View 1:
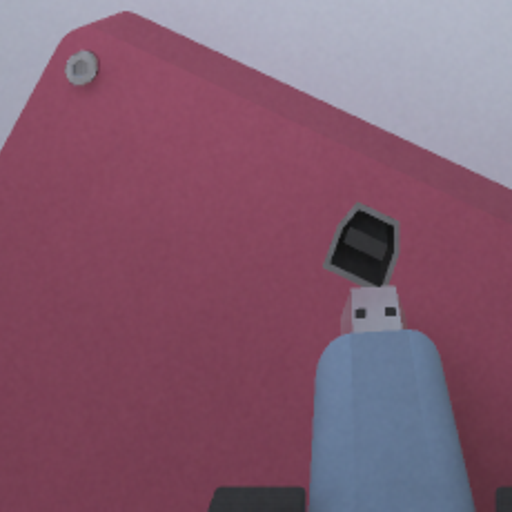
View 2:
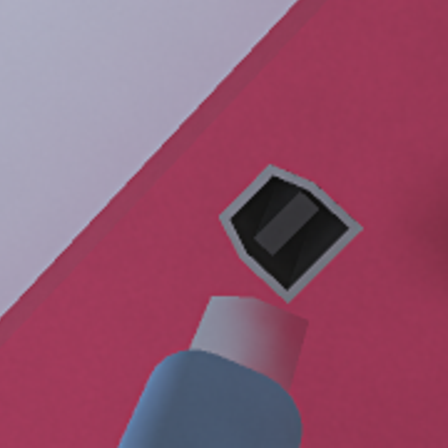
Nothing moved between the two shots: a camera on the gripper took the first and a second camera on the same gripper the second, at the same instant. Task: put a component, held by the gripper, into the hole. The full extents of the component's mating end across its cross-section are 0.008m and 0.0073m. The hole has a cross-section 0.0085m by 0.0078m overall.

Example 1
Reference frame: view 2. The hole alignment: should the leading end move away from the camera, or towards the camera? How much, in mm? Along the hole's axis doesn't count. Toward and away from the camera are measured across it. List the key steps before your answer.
View 2: leading end at [247, 346], hole at [284, 228]
View 1: leading end at [372, 321], hole at [365, 246]
Let g be the gap along the axis, d the offset away from view 2's camera, and s the offset to the right in view 2
s ≈ 0.5 mm
In view 2 it looks 8.7 mm out along the axis: 0.5 g + 0.87 d = 8.7
In view 1 it looks 0.5 mm across the axis (right is positive): -1.0 d - 0.09 s = 0.5
Solving: g = 18.3 mm, d = -0.5 mm
Answer: away, 0.5 mm
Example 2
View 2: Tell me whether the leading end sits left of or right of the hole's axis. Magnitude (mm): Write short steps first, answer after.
Leading end at [247, 346], hole at [284, 228]
Gap along the axis ≈ 18.4 mm
Pushed straight in, it lands at [292, 225]
Its miss has a component of 6.2 px right
Scale that way ≈ 11.68 px/mm
Offset = 6.2 / 11.68 = 0.5 mm
Answer: right, 0.5 mm
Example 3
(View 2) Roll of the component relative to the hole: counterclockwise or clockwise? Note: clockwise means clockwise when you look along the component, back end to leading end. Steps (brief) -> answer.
Across its leading end, its midline runs from [201, 326] to [293, 365]
Matched to the hole, that would run from [210, 311] to [284, 380]
So it's rolled about 23° counterclockwise
Answer: counterclockwise
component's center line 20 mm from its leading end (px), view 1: [383, 449]
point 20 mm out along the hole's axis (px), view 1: [368, 324]
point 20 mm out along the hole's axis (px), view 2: [233, 361]
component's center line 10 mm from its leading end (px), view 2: [218, 429]
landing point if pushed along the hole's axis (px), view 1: [369, 250]
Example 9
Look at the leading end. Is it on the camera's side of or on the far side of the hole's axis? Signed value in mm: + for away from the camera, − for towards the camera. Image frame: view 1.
0.6
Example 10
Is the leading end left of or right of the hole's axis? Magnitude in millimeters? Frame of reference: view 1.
right, 0.5 mm
